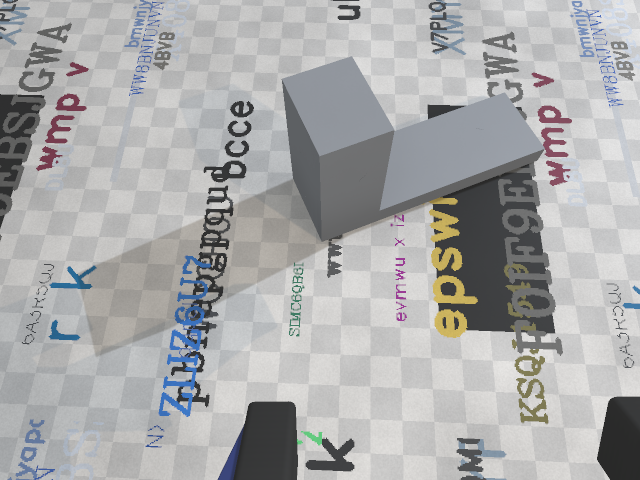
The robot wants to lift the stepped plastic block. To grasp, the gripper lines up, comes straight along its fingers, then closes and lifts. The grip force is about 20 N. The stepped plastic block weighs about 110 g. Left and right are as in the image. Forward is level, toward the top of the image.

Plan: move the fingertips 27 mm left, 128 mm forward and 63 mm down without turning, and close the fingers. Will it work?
Yes.
